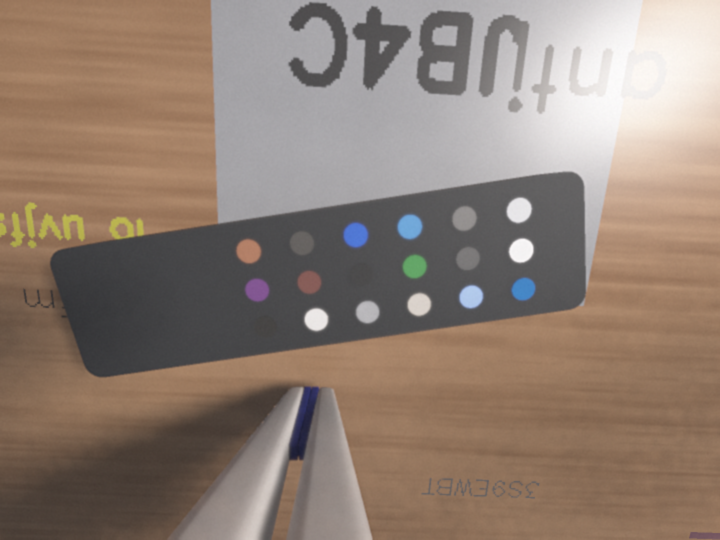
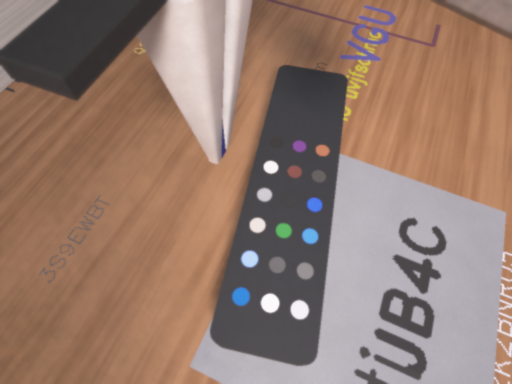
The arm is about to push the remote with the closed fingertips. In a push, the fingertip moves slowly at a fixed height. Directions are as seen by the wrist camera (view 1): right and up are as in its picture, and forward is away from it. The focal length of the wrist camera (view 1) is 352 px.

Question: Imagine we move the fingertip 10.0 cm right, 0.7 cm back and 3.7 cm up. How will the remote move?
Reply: It slides along with almost no turn.
